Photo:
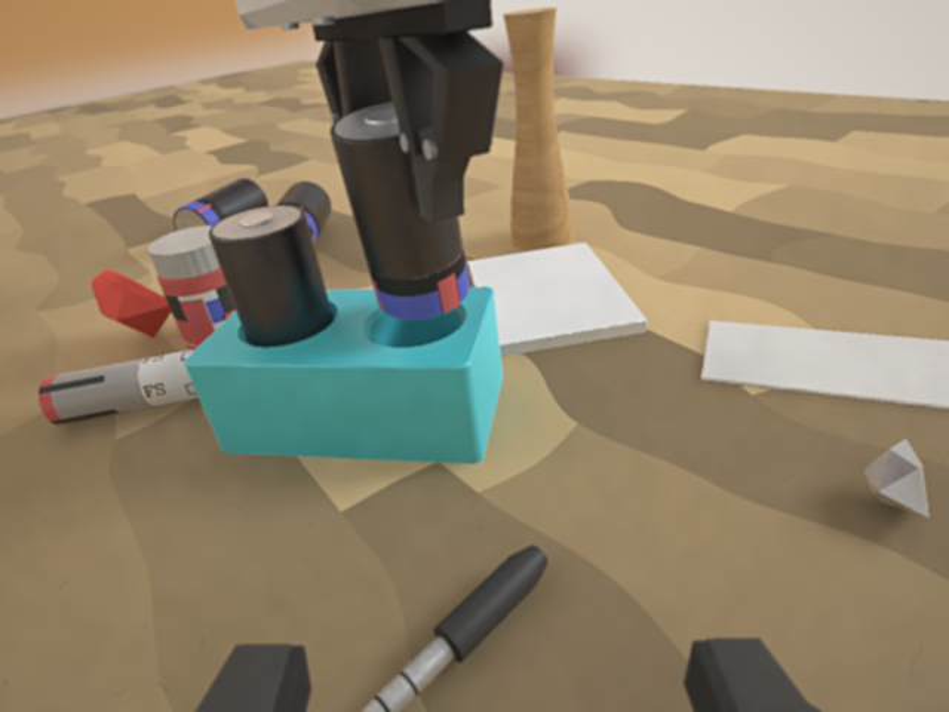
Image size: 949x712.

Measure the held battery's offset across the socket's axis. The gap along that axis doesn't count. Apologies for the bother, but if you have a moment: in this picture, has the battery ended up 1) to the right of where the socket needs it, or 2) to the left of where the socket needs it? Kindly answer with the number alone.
1
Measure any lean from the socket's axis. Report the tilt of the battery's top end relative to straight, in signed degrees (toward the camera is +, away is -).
+7°
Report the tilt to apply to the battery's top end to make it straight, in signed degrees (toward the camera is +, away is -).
-7°
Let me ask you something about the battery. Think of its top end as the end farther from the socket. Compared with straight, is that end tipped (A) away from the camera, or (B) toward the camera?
B
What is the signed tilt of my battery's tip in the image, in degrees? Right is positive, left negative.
2°
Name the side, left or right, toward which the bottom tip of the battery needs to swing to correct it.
left
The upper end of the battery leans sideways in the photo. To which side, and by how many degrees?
Left, 2°
